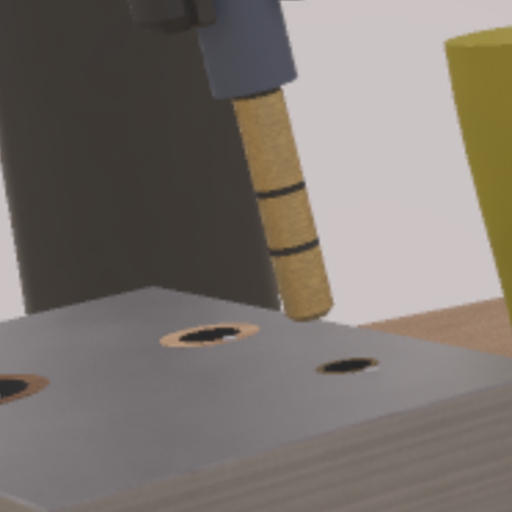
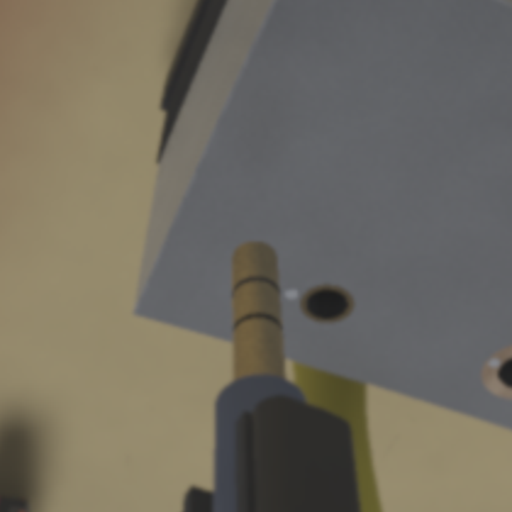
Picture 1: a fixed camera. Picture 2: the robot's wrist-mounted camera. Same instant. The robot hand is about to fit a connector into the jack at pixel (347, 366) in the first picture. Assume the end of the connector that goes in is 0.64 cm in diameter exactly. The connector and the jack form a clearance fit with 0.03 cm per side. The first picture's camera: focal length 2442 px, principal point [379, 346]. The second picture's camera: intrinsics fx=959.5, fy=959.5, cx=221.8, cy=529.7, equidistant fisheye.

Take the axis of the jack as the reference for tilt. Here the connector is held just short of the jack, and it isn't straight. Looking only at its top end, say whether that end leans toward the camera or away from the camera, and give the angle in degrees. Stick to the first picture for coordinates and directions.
Toward the camera, 2.3°

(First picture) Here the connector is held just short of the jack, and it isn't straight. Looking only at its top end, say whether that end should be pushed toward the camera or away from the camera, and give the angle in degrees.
Away from the camera, 2.3°

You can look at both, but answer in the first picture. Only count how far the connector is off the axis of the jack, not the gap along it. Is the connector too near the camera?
Yes

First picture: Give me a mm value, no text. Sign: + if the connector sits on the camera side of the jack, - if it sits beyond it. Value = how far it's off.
23.5

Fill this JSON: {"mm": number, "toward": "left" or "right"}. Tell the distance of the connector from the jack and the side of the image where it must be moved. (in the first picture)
{"mm": 3.9, "toward": "right"}

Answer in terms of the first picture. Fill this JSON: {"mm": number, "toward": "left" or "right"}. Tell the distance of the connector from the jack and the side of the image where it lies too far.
{"mm": 3.9, "toward": "left"}

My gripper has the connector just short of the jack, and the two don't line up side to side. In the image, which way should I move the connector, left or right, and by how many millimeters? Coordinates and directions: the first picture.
Right, 3.9 mm

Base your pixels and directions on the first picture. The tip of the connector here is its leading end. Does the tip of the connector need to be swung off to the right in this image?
No.

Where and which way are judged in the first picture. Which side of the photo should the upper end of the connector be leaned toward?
The right.
